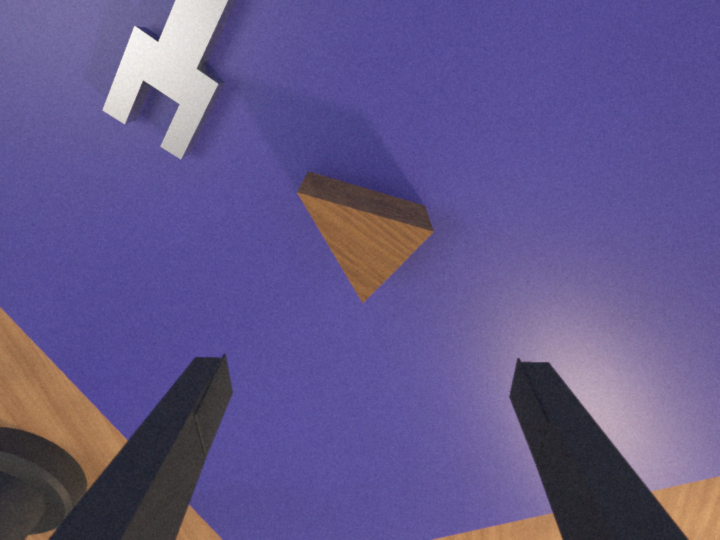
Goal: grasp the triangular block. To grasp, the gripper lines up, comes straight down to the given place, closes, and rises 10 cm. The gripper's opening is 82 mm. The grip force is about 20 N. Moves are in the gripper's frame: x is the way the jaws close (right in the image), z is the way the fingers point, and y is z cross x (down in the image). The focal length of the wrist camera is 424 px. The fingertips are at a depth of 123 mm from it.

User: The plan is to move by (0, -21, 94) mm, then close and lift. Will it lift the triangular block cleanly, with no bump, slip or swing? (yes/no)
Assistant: yes

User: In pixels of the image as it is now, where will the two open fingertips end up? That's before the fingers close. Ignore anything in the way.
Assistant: (284, 202) and (461, 203)

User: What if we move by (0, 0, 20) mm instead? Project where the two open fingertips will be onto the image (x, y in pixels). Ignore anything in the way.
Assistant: (247, 332) and (495, 336)

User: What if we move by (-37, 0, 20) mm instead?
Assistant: (138, 331) and (382, 334)

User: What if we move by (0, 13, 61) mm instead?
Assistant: (276, 300) and (466, 302)

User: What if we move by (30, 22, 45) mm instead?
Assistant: (344, 342) and (546, 344)

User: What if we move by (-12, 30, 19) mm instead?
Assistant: (224, 401) and (449, 405)

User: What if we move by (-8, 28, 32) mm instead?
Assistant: (244, 373) and (455, 376)
